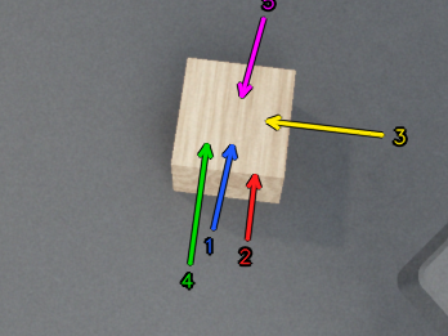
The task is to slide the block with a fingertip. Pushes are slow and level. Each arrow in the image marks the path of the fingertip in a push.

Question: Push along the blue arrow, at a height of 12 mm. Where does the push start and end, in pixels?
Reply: From (213, 228) to (232, 146)

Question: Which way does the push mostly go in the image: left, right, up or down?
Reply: up

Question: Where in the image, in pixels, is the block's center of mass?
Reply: (233, 131)

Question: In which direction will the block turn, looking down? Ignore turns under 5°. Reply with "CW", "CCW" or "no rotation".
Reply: no rotation
